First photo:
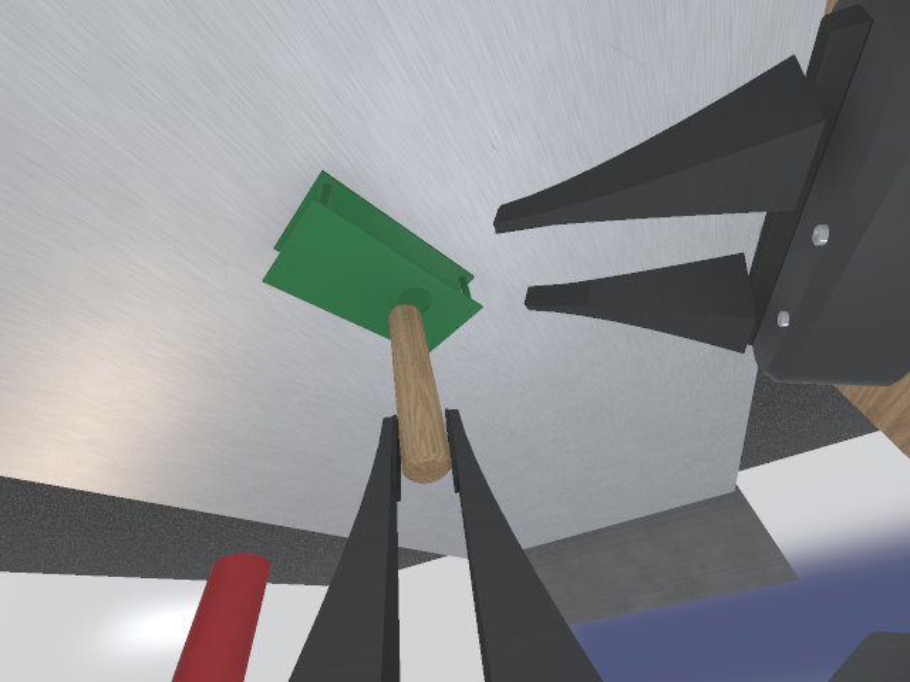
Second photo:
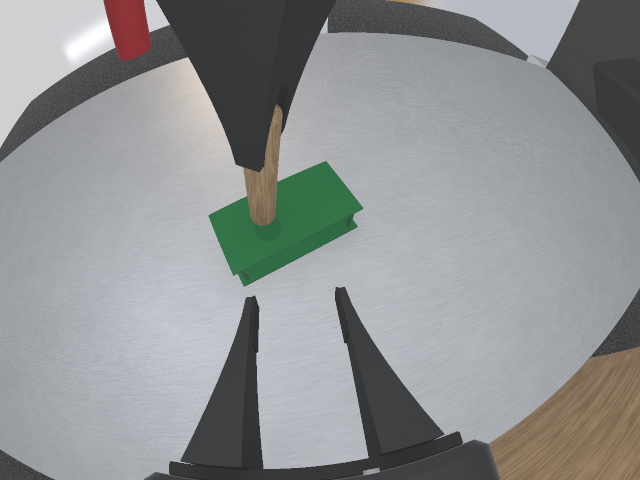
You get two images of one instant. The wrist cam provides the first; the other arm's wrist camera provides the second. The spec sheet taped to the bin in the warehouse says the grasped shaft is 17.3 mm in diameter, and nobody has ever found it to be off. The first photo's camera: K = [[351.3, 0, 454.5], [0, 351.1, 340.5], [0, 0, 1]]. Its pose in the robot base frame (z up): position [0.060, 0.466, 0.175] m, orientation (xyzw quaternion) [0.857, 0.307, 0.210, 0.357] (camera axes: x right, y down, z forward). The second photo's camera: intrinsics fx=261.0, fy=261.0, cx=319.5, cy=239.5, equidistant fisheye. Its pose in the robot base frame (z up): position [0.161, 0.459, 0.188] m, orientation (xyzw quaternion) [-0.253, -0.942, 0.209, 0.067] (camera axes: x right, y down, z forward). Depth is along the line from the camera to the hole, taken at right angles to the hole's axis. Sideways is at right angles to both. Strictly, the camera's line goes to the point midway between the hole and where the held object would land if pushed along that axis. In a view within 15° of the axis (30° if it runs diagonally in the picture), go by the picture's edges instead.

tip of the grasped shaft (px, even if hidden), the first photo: (404,316)
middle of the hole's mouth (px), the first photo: (415,300)
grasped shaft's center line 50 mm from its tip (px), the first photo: (414,378)
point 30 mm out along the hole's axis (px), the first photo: (419,341)
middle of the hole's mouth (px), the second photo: (268,228)
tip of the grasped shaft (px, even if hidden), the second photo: (262,215)
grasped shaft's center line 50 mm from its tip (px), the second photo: (261,175)
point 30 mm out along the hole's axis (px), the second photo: (260,204)
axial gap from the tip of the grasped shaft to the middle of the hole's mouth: 5 mm
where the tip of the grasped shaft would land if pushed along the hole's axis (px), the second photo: (264,218)
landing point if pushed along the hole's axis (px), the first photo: (404,309)

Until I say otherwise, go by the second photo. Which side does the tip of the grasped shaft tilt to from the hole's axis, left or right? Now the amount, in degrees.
left, 6°

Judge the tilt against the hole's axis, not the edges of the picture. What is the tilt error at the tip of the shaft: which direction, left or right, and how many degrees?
Left, 6°

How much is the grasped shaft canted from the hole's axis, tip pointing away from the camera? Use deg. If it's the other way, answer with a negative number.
+9

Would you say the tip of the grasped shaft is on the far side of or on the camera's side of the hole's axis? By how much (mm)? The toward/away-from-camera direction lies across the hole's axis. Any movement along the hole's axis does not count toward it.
far side, 9 mm

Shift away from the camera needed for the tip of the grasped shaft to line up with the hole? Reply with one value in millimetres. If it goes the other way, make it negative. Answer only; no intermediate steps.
-9

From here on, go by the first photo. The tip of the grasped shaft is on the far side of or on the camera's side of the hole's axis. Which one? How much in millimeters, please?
far side, 6 mm

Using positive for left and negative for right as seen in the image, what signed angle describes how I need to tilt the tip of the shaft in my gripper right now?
-3°

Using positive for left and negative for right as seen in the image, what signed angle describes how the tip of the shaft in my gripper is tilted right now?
3°
